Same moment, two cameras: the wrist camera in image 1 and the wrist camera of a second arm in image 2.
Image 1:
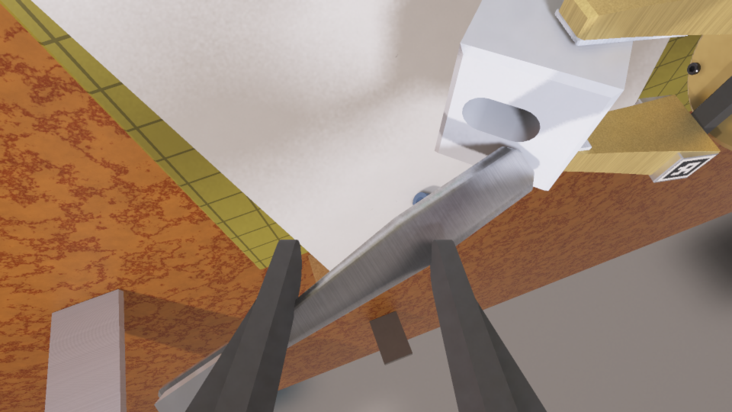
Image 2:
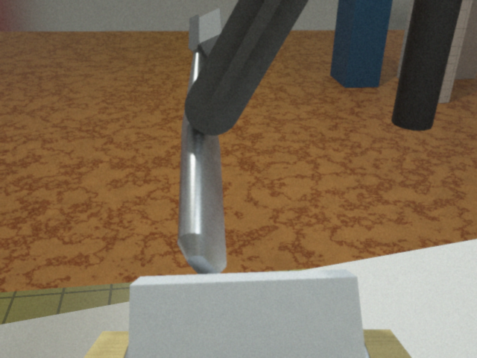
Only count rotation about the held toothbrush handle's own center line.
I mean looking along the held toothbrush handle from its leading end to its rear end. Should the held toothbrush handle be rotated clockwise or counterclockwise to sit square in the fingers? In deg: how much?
Clockwise, 24°

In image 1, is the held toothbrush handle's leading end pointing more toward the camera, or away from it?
Away

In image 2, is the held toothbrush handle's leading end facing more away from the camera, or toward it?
Toward

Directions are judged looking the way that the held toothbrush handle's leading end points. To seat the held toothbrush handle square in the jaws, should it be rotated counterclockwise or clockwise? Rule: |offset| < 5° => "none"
Counterclockwise

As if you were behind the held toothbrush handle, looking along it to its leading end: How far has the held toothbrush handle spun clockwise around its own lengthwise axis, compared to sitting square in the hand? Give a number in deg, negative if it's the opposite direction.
24
